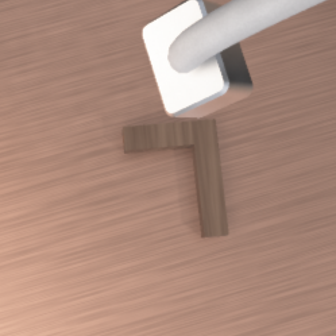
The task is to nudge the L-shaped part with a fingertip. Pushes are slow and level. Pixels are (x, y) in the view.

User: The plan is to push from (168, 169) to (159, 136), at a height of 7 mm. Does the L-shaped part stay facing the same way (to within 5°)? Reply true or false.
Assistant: false

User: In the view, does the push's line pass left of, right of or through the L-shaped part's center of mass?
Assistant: Left of it

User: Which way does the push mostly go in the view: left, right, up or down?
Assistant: up
